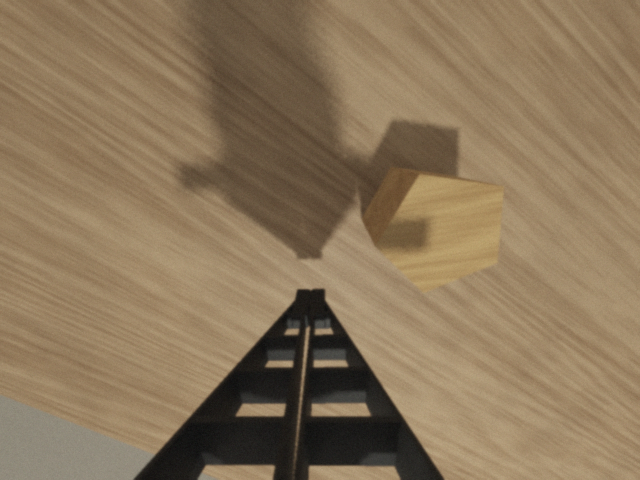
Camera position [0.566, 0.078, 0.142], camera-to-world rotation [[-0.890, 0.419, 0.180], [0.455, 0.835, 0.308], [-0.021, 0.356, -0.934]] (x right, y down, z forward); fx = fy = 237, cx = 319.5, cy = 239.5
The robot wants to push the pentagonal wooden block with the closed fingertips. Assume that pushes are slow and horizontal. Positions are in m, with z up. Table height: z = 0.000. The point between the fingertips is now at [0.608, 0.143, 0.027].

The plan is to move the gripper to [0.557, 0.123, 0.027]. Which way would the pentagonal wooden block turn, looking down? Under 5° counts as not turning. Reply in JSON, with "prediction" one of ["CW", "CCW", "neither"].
{"prediction": "CW"}
